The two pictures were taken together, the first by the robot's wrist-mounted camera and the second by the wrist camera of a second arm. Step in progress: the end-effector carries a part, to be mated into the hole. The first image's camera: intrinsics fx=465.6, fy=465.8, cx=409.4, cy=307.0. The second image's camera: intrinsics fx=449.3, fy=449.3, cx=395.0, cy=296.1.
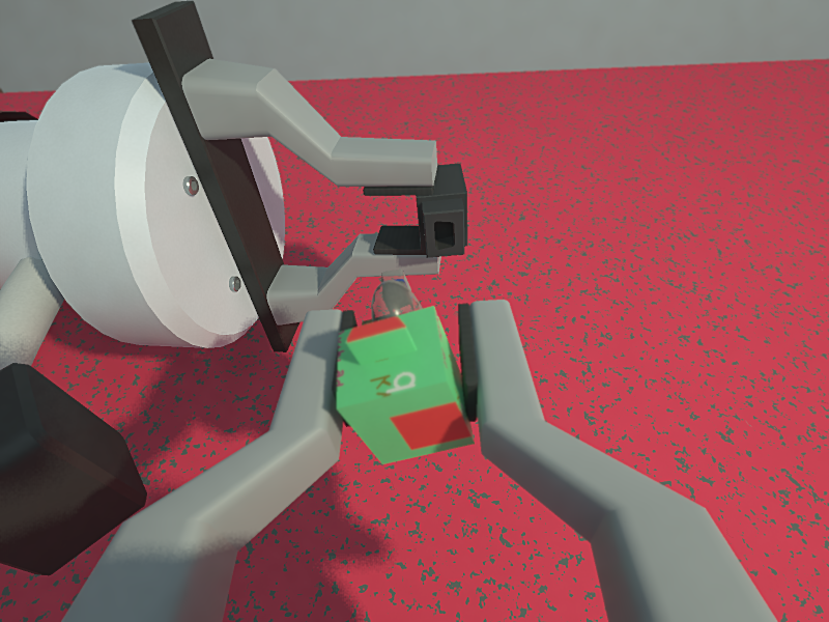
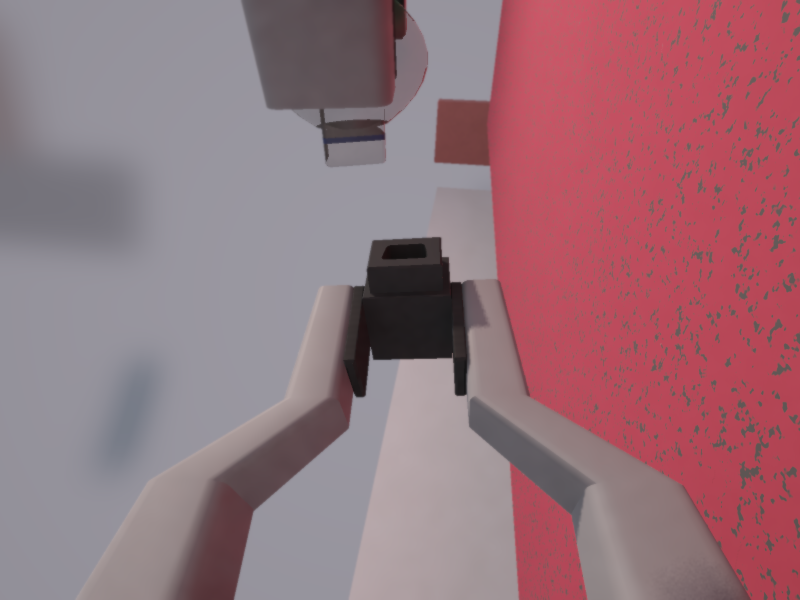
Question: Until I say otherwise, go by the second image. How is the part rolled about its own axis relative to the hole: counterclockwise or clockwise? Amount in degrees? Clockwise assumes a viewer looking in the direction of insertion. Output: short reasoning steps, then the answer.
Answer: Across its leading end, its midline runs from (327,162) to (382,158)
Matched to the hole, that would run from (328,160) to (382,160)
So it's rolled about 12° counterclockwise
Answer: Counterclockwise, 12 degrees
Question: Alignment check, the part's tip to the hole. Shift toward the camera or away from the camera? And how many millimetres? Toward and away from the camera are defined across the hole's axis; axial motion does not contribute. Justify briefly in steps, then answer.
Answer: The second image: leading end at (355,160), hole at (405,251)
The first image: leading end at (397,282), hole at (444,235)
Let g be the gap along the axis, d the offset away from the second image's camera, and s the offset to the right in the second image
s ≈ -6.5 mm
In the second image it looks 14.0 mm out along the axis: 0.85 g + 0.53 d + 0.02 s = 14.0
In the first image it looks -12.1 mm across the axis (right is positive): 1.0 d + 0.06 s = -12.1
Solving: g = 23.9 mm, d = -11.7 mm
Answer: Away, 11.7 mm
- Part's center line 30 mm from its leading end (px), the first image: (407,394)
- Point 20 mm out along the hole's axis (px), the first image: (451,282)
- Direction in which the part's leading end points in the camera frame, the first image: [-0.08, -0.72, 0.69]
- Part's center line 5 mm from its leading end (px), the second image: (352,125)
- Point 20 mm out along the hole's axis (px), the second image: (395,153)
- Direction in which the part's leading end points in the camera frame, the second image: [0.03, 0.82, 0.57]
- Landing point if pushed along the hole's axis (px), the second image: (375,290)
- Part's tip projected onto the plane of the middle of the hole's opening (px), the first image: (396,224)
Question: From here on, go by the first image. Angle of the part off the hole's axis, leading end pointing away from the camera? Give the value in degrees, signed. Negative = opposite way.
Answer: -4
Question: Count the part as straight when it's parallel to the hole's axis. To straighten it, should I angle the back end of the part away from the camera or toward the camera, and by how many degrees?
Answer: Toward the camera, 4 degrees
